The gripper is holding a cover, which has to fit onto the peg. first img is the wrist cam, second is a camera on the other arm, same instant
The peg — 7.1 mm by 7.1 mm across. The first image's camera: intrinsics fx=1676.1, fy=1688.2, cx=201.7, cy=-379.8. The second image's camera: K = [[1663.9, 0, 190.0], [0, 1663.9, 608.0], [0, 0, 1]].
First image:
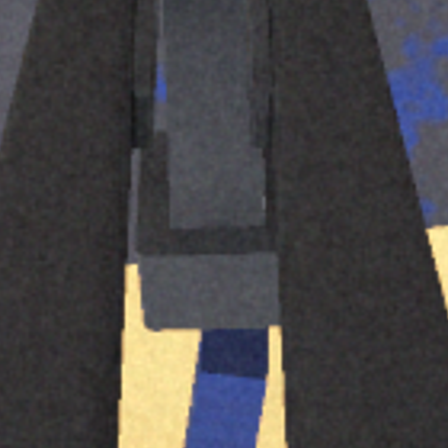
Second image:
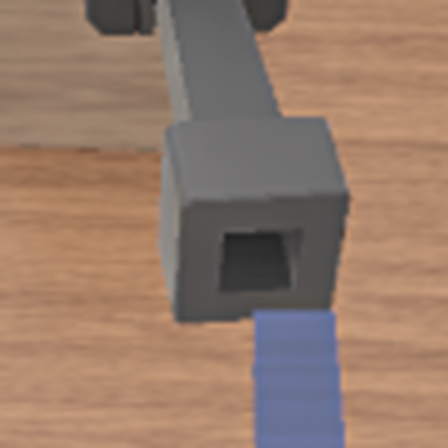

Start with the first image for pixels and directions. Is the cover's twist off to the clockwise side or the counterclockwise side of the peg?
counterclockwise

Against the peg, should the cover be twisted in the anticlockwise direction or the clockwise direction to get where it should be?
clockwise

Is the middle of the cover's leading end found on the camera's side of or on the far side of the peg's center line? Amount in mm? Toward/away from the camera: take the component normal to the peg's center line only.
far side, 0.1 mm

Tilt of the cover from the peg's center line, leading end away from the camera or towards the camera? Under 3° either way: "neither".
away

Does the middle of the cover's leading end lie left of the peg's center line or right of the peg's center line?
left

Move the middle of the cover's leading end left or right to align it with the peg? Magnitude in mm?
right, 2.6 mm

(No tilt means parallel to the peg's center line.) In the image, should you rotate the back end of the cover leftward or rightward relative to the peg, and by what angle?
Rightward, 8°

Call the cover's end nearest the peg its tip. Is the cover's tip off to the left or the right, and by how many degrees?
The right, 8°
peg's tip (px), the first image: (234, 347)
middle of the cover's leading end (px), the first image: (222, 264)
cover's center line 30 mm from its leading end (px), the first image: (209, 43)
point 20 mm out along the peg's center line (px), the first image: (257, 206)
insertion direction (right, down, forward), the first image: [-0.11, 0.89, 0.45]
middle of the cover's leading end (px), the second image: (259, 261)
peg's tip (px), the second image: (292, 341)
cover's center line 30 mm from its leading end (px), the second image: (210, 63)
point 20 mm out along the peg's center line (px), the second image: (284, 200)
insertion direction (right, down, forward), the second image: [0.00, 0.78, -0.62]
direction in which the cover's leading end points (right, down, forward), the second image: [0.15, 0.81, -0.57]
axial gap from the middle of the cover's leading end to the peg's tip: 11.3 mm
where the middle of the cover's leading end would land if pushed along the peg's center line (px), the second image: (263, 343)
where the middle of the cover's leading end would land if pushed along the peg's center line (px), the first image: (210, 342)

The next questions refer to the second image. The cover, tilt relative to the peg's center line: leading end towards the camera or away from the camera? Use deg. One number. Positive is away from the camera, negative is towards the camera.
4
